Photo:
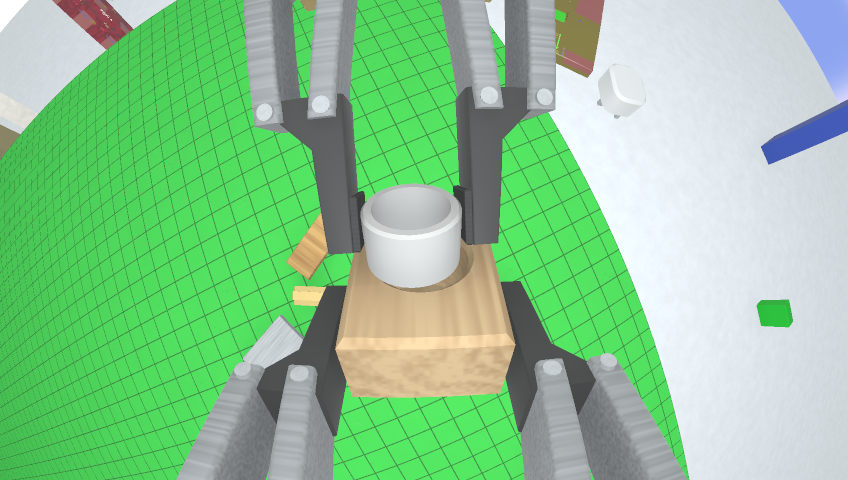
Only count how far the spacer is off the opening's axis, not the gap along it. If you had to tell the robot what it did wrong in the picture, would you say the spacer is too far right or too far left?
I'd say it's too far left.
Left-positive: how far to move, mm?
-2.4 mm
